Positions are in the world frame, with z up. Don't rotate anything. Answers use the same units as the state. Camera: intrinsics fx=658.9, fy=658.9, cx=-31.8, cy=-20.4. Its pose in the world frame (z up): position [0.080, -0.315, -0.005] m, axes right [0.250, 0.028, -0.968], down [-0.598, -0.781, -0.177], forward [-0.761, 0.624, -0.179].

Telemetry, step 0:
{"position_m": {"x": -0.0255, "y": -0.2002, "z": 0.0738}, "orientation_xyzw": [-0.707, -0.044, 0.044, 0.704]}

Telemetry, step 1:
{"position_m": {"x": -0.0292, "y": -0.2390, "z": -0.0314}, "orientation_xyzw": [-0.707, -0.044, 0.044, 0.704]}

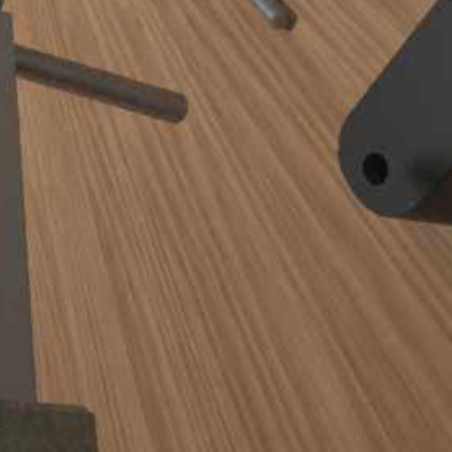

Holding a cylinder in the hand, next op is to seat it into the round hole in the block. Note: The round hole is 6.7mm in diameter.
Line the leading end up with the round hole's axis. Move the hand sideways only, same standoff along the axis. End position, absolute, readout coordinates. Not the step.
{"x": -0.0287, "y": -0.2462, "z": -0.0314}
